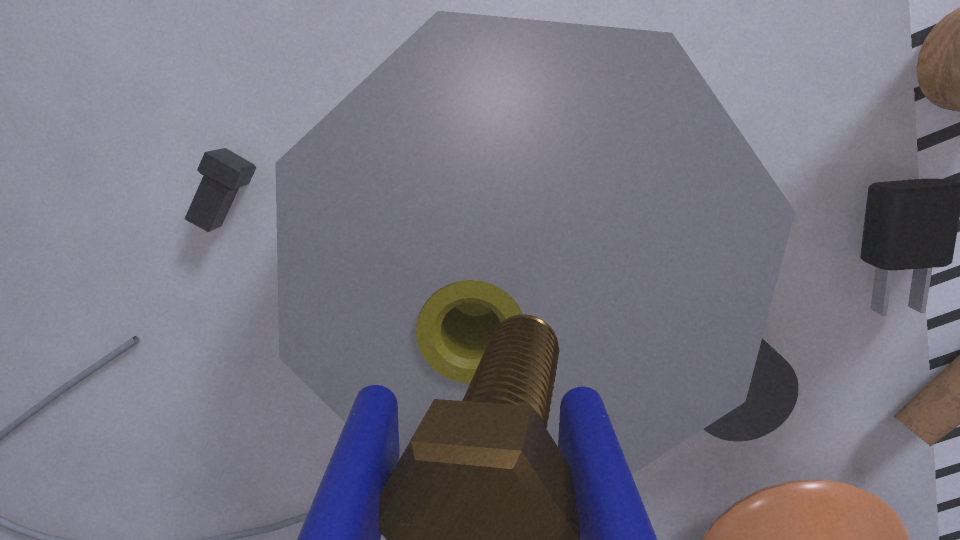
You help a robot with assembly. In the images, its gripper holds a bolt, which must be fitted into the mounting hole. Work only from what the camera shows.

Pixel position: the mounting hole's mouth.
(470, 334)

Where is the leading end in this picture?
(525, 344)

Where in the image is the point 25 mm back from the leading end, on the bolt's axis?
(508, 399)

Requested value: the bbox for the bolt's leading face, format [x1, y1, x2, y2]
[494, 315, 556, 373]

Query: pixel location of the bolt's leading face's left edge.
(494, 342)

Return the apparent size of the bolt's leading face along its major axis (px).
63

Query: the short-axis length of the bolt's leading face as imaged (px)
57

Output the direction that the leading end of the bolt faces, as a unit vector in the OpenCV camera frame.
[0.20, -0.29, 0.94]

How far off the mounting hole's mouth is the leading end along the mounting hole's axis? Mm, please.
18.3 mm

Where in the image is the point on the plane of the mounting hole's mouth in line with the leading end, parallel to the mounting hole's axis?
(521, 315)

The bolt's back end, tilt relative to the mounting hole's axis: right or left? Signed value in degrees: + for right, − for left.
-10.0

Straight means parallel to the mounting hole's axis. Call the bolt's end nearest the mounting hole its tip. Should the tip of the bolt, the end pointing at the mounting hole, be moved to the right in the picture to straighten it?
No

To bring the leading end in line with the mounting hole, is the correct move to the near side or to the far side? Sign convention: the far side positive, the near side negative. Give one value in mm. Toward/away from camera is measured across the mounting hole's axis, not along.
5.5

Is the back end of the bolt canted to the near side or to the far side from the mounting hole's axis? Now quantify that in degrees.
0.2° to the near side
